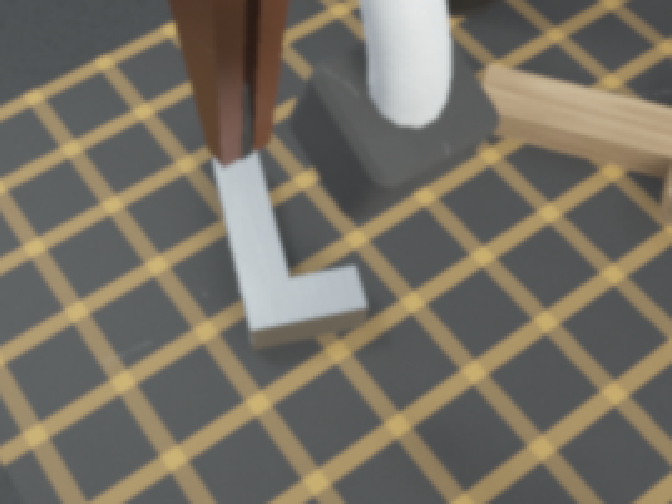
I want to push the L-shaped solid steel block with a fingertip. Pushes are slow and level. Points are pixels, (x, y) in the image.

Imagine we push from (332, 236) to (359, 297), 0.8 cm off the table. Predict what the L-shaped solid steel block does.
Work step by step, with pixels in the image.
In the image, it goes mostly down.
The center of mass is at (271, 259).
The push's line passes right of the center of mass.
Pushing down, right of the center of mass, turns it clockwise.
Answer: It slides, and turns clockwise by about 15° (seen from above).
